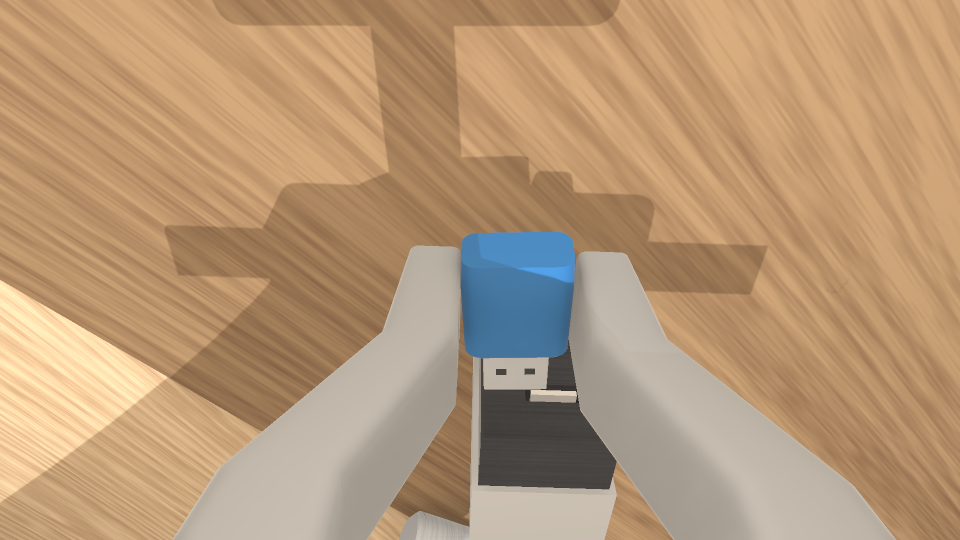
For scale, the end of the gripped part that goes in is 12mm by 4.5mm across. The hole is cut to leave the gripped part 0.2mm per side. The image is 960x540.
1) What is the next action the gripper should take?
Swing the gripped part's back end 2.4° to the right and 8.1° away from the viewer, pivoting on its tip. Shift the gripped part 8.2 mm to the right and 6.1 mm away from the viewer. Then guide it straight in.
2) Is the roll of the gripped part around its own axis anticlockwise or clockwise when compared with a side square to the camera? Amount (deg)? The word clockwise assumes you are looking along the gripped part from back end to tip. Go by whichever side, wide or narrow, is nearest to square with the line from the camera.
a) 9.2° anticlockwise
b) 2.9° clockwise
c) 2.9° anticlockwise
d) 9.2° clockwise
c
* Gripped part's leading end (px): (514, 380)
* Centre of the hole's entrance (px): (554, 393)
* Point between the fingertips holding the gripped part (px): (516, 290)
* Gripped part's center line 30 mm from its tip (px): (517, 266)
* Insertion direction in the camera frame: [-0.04, 0.82, 0.57]
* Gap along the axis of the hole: 8.0 mm
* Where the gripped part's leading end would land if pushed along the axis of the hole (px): (511, 409)
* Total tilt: 8.5°
